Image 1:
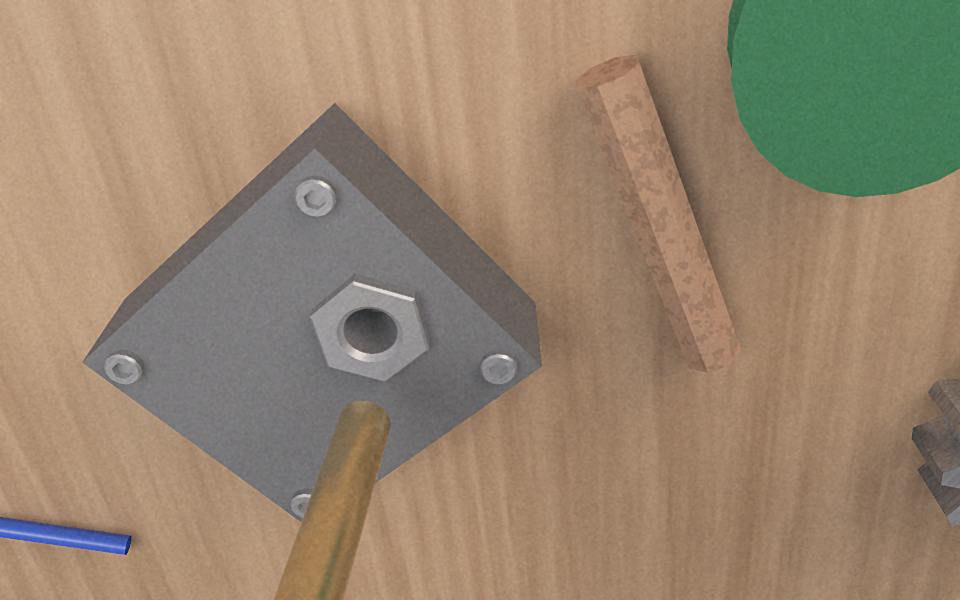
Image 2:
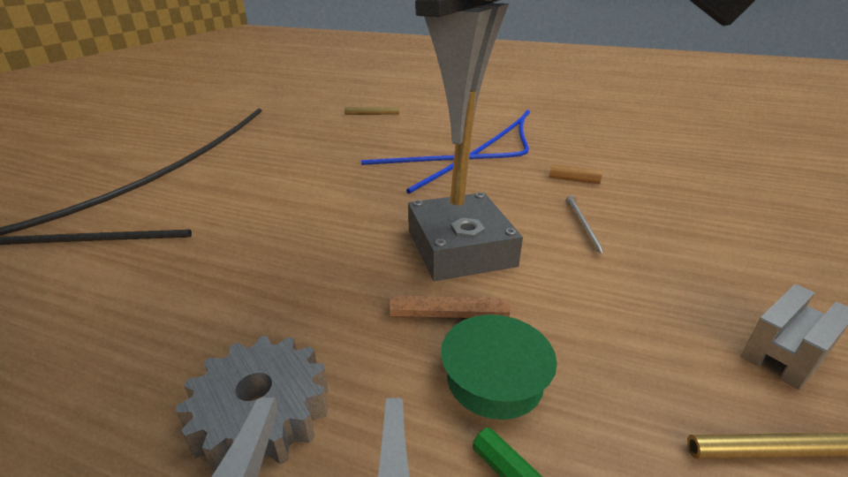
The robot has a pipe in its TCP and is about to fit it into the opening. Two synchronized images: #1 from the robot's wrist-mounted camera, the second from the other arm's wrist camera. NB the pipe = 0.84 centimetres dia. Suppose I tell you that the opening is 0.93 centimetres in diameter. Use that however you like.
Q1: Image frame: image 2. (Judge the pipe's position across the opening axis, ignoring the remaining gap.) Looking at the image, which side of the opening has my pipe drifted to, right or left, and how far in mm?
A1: Left, 7 mm
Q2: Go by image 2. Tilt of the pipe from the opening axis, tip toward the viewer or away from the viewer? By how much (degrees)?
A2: 3.9° toward
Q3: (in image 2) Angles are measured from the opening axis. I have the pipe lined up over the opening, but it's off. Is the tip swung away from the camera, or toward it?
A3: Toward the camera.
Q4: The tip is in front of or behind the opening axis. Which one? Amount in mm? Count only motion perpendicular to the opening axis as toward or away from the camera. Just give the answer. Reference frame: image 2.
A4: 2 mm behind
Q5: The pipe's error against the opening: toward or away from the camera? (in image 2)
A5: Away
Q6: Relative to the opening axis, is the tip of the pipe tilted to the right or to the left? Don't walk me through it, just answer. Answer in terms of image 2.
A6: Left
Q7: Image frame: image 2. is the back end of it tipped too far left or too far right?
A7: right
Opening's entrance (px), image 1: (369, 334)
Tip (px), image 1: (365, 422)
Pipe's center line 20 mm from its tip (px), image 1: (337, 509)
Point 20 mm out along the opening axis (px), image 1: (355, 408)
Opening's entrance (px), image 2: (467, 225)
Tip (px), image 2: (457, 202)
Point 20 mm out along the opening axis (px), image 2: (469, 195)
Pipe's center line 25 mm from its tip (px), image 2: (461, 162)
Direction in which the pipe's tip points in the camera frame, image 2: [-0.06, 0.87, 0.48]
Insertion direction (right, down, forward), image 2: [0.00, 0.84, 0.54]
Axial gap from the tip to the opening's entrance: 14 mm
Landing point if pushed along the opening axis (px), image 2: (456, 222)
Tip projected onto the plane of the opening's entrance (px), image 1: (374, 370)
